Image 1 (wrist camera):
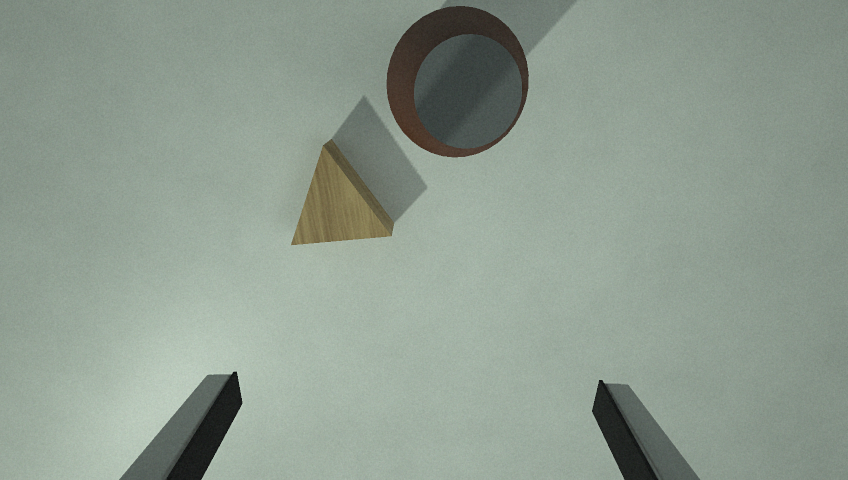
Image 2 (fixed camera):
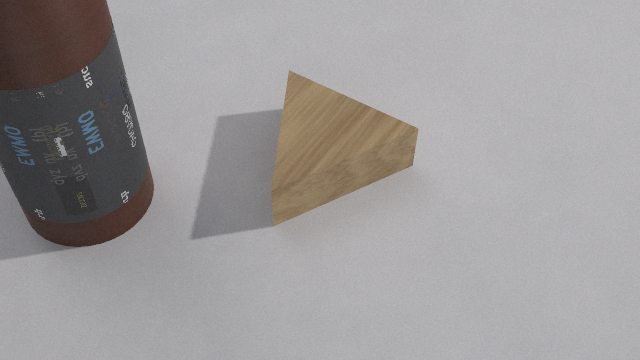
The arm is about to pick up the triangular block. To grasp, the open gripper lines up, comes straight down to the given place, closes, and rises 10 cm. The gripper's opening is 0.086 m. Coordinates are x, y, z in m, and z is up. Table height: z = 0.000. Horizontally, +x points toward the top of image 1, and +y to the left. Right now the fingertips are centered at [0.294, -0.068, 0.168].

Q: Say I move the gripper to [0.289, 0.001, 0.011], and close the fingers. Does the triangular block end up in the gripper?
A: No.

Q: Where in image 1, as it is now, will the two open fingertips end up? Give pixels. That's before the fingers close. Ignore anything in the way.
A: [231, 204] and [377, 208]

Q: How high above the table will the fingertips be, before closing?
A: 0.011 m

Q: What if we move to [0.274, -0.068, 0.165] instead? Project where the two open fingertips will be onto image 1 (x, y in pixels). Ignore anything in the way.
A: [257, 437] and [579, 444]

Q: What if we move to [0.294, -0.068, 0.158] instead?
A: [255, 360] and [581, 368]

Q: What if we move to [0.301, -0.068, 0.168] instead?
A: [234, 361] and [600, 370]
